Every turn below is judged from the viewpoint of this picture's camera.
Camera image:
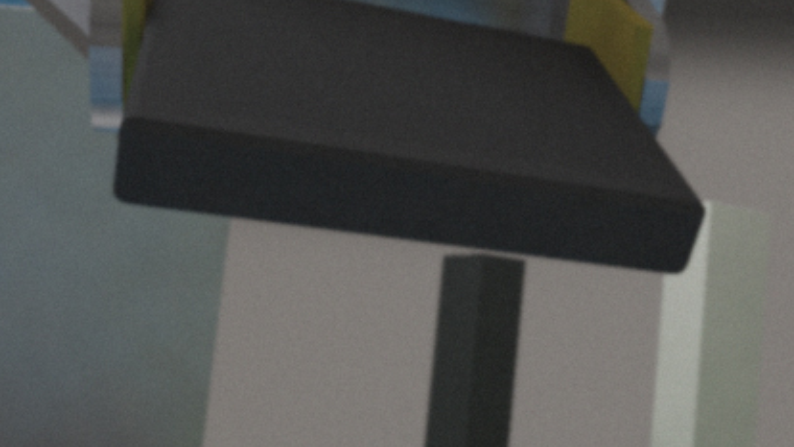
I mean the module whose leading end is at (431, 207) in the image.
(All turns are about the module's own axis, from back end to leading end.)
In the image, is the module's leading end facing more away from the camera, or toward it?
Toward

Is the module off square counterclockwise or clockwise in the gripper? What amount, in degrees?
Clockwise, 6 degrees

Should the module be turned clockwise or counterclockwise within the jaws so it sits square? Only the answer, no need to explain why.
Counterclockwise
